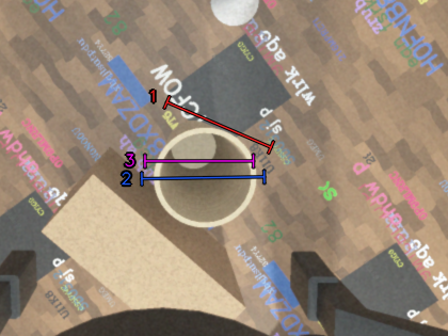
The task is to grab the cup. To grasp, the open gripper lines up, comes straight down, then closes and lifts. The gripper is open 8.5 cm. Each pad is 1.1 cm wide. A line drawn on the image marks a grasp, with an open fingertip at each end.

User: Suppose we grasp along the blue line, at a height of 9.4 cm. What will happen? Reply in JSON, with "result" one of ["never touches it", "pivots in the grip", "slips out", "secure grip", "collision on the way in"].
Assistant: {"result": "secure grip"}
